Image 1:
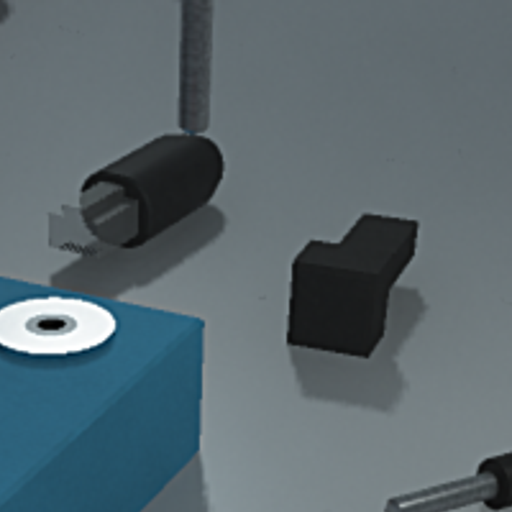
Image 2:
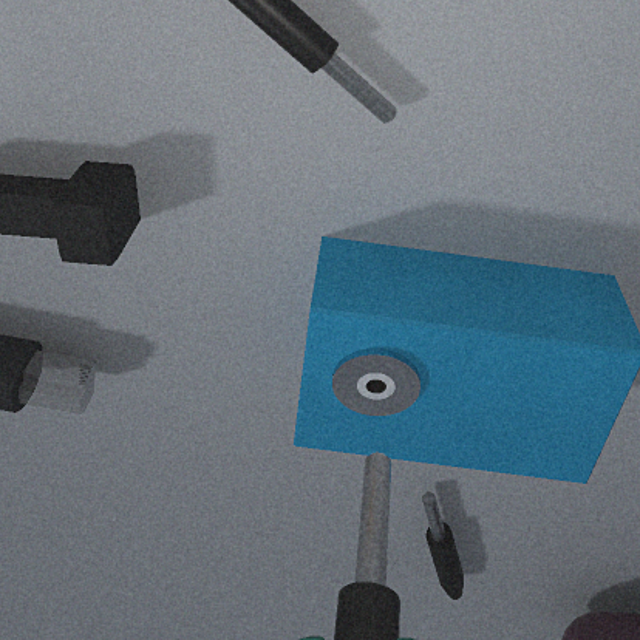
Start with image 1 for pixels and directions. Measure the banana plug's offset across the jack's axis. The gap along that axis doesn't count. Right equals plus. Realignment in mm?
-19.4 mm

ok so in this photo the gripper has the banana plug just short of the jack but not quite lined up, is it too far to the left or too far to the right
too far to the right

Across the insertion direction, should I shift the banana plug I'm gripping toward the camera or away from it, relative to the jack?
I should shift it away from the camera.

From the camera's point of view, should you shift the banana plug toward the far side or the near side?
The far side

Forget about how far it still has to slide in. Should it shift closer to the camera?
No

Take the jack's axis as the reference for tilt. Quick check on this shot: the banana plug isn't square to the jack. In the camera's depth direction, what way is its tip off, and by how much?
Toward the camera, 2°
